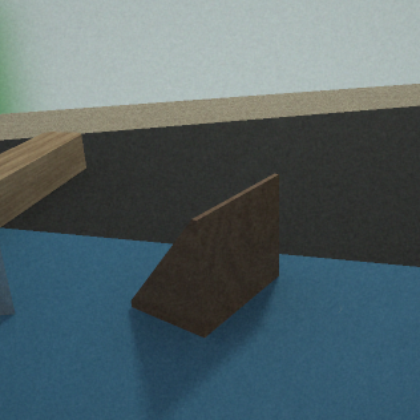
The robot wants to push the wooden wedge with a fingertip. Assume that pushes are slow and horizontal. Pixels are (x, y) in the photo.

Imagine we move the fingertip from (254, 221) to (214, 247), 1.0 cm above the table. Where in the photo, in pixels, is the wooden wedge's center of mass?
(217, 259)

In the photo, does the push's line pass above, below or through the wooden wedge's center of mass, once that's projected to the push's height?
Above it

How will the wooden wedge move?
It slides, and turns counterclockwise by about 25° (seen from above).
